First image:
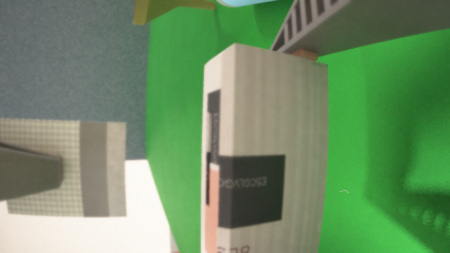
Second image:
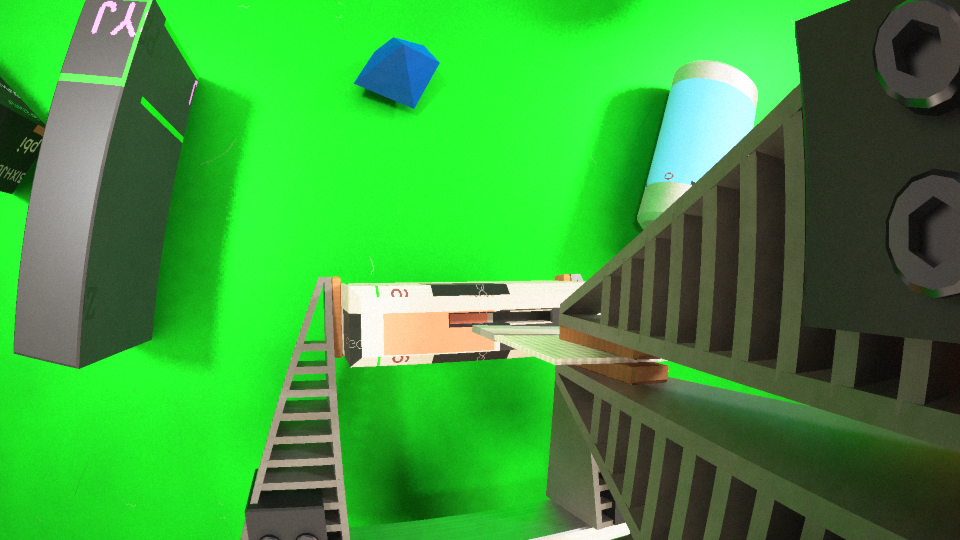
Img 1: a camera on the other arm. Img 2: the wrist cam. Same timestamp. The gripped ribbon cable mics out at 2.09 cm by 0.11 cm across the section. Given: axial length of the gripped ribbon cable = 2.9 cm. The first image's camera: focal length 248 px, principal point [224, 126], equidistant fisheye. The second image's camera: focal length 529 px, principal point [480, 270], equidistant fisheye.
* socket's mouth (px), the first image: [208, 159]
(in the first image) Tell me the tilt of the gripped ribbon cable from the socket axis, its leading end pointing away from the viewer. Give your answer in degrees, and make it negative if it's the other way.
2
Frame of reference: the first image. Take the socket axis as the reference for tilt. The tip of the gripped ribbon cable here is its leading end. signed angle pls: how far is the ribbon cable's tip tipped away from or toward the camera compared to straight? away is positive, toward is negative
+2°
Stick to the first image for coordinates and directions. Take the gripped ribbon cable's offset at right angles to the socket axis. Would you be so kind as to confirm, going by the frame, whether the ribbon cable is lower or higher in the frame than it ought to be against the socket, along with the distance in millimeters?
Lower, 2 mm
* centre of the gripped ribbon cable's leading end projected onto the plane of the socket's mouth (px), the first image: [208, 170]
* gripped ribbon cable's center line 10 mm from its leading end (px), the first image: [80, 170]
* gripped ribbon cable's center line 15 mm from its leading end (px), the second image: [575, 342]
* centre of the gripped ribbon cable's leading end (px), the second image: [531, 329]
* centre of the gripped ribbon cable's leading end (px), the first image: [125, 171]
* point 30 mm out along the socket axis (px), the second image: [576, 333]
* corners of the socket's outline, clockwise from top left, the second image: [450, 314], [551, 310], [551, 321], [450, 326]
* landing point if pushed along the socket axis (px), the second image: [491, 320]
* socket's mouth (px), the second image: [502, 318]
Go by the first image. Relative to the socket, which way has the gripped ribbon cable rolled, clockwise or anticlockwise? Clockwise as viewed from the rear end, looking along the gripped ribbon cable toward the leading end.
clockwise
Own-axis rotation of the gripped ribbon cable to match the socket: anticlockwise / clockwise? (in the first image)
anticlockwise
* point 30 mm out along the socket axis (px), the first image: [76, 158]
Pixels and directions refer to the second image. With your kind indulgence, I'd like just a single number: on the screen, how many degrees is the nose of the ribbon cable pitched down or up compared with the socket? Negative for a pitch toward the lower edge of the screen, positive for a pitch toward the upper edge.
+2°
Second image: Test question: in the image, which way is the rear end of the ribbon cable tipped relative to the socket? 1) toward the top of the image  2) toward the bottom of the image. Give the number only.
2
